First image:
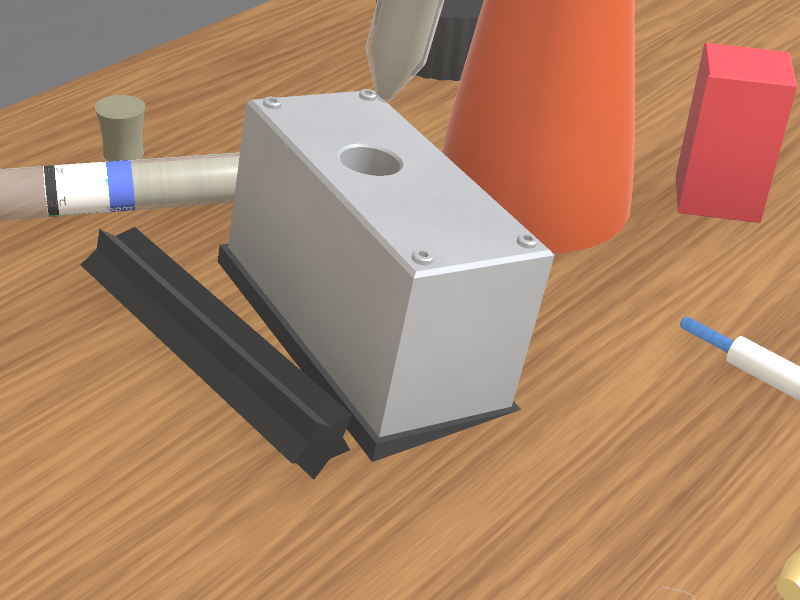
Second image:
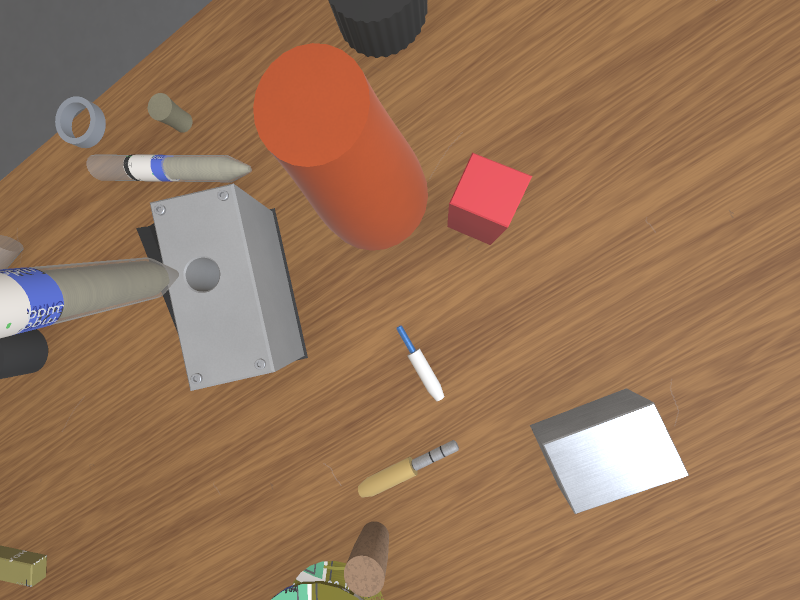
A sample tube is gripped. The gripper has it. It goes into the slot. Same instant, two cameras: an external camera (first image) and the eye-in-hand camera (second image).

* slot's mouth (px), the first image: x=370, y=159
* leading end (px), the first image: x=383, y=97
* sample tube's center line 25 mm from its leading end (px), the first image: x=405, y=19
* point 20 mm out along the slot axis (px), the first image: x=382, y=93
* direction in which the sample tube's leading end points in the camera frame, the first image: [-0.22, 0.69, 0.69]
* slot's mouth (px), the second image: x=201, y=274
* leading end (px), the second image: x=174, y=274
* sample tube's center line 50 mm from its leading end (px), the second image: x=52, y=294
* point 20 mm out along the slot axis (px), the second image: x=173, y=270
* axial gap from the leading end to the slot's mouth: 19.5 mm
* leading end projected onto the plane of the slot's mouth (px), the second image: x=201, y=277
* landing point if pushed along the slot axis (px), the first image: x=371, y=162
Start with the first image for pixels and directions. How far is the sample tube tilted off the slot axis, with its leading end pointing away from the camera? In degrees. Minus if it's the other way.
+11
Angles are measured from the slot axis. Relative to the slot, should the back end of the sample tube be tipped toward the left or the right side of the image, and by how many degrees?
Toward the left side, 4 degrees
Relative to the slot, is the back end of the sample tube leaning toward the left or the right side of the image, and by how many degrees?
Toward the right side, 4 degrees
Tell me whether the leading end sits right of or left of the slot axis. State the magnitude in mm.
right, 0.5 mm
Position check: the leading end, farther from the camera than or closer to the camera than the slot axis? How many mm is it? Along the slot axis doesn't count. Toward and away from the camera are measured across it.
closer, 1.5 mm
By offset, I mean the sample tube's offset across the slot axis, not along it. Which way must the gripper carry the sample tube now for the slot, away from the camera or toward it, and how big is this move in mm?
Away from the camera, 1.5 mm.
